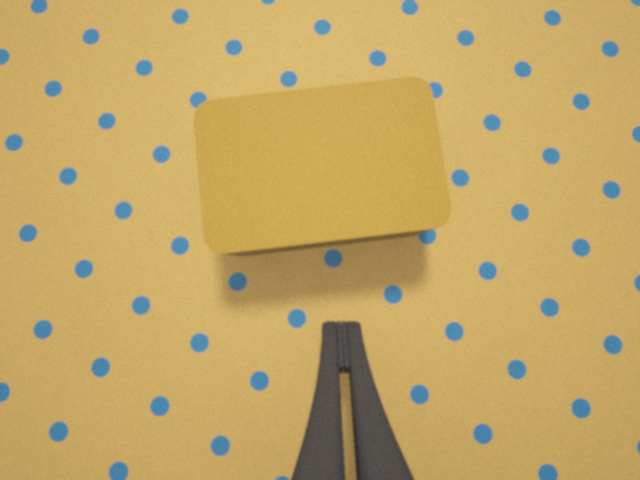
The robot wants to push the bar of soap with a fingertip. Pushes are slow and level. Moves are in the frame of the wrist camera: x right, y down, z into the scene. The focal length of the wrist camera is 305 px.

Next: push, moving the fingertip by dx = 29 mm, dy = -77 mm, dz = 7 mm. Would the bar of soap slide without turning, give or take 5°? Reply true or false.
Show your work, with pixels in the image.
The push goes from (341, 324) to (405, 147).
In the image, it goes mostly up.
The center of mass is at (320, 173). Projected to the push's height, it's at (320, 178).
The push's line passes right of the center of mass.
Pushing up, right of the center of mass, turns it counterclockwise.
Answer: false
